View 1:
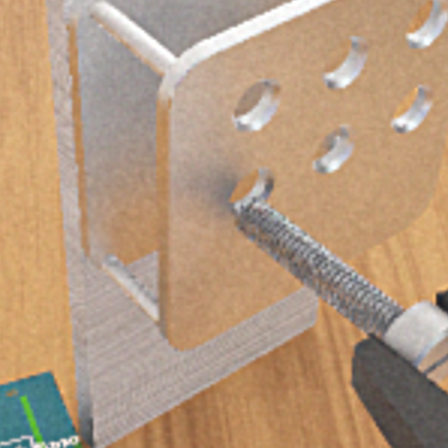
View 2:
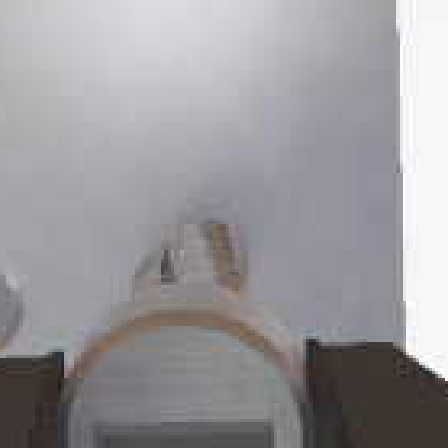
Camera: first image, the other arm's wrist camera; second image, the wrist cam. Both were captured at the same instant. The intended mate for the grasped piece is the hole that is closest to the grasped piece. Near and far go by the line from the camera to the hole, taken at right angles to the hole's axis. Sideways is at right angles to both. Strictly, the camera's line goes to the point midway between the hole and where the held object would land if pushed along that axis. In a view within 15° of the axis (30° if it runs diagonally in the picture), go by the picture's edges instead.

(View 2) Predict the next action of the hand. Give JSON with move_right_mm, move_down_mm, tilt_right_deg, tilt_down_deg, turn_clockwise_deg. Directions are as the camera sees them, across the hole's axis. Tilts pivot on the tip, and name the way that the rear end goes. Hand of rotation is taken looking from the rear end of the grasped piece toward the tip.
{"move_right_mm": -1.9, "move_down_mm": 4.6, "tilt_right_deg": 3, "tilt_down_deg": 0, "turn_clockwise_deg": 0}
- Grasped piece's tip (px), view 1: (248, 213)
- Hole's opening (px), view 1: (252, 192)
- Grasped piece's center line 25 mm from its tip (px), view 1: (321, 271)
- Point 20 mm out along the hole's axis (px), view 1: (307, 240)
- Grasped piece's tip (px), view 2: (206, 260)
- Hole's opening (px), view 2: (189, 296)
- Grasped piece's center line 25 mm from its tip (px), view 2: (199, 315)
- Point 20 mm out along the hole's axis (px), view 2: (193, 342)
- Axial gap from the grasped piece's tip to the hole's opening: 1.4 mm
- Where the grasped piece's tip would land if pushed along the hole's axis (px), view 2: (206, 258)
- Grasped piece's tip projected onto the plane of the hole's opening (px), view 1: (244, 209)
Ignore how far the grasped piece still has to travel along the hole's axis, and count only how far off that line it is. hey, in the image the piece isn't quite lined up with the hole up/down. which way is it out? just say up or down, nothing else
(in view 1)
down
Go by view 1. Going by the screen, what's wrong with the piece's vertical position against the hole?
It's low
